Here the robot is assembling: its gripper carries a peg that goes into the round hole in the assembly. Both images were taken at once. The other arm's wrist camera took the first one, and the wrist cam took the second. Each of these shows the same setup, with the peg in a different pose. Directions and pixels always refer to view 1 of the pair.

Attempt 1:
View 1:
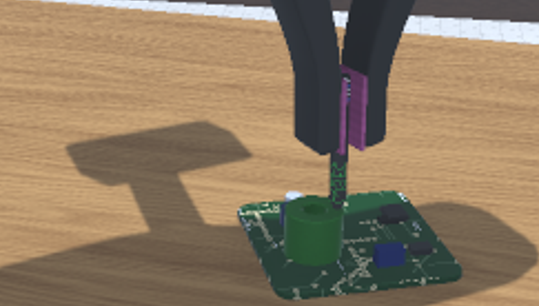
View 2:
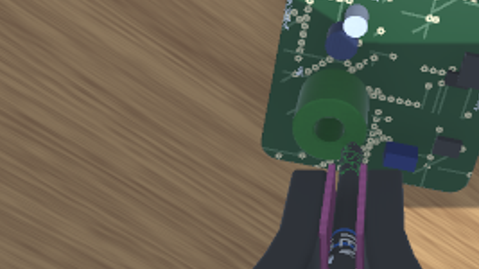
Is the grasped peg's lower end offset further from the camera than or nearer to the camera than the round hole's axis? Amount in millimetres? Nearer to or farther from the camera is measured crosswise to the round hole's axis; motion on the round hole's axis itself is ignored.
Nearer, 0.3 mm
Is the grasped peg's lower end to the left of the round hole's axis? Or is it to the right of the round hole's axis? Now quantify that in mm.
Right, 6.0 mm
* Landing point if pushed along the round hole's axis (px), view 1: (337, 209)
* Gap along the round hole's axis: 0.6 mm

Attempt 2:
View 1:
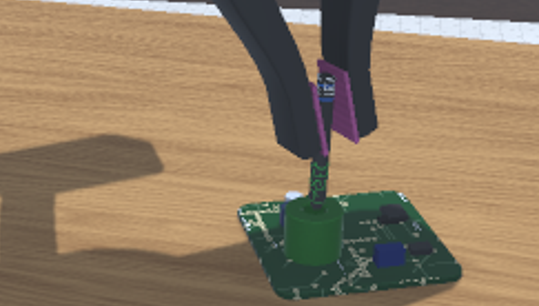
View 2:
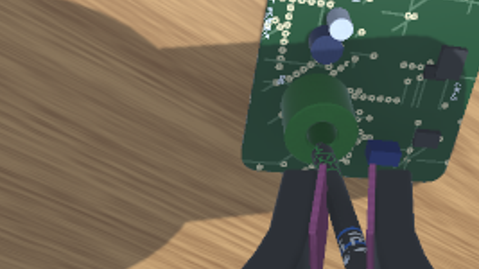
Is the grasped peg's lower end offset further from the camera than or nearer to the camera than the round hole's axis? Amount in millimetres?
Nearer, 2.1 mm
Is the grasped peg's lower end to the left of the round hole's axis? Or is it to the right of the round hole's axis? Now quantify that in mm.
Right, 0.5 mm
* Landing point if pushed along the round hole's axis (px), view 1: (316, 211)
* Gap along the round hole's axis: 1.1 mm

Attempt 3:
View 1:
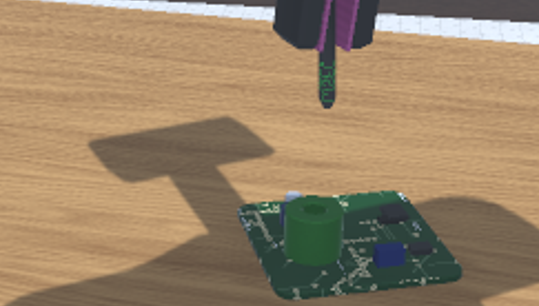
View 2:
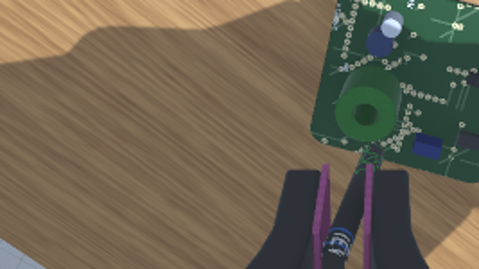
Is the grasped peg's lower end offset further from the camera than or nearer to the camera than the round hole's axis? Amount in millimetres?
Further, 9.1 mm
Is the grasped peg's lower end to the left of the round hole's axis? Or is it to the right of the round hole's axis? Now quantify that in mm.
Right, 2.1 mm
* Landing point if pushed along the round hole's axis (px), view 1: (322, 193)
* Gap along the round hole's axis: 25.4 mm

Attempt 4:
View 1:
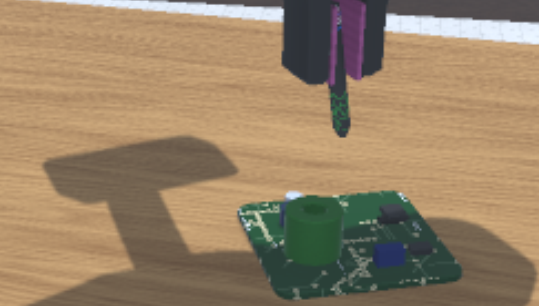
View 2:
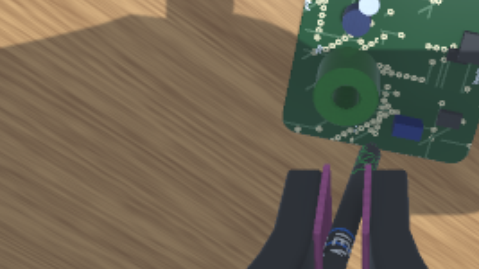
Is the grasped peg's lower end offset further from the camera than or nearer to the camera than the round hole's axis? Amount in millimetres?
Further, 2.6 mm
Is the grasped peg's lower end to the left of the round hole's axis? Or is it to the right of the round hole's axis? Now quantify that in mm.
Right, 6.3 mm
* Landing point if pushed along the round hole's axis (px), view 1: (338, 205)
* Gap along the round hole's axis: 20.3 mm

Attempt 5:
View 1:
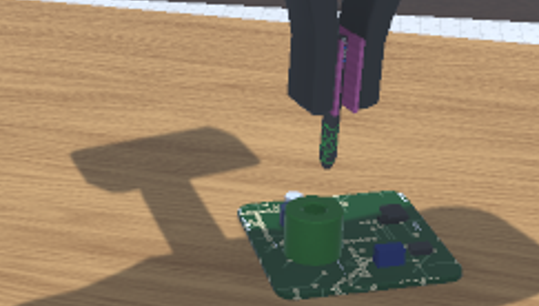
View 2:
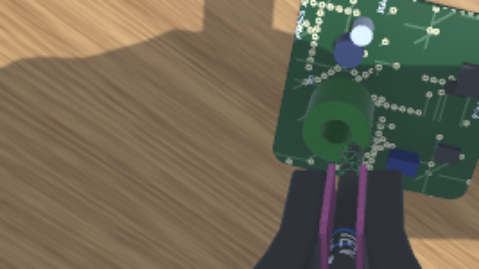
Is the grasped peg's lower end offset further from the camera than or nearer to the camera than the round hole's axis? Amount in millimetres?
Further, 4.6 mm
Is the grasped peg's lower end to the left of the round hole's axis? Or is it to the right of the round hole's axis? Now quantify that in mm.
Right, 2.7 mm
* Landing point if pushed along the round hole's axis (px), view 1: (325, 200)
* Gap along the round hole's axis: 9.9 mm
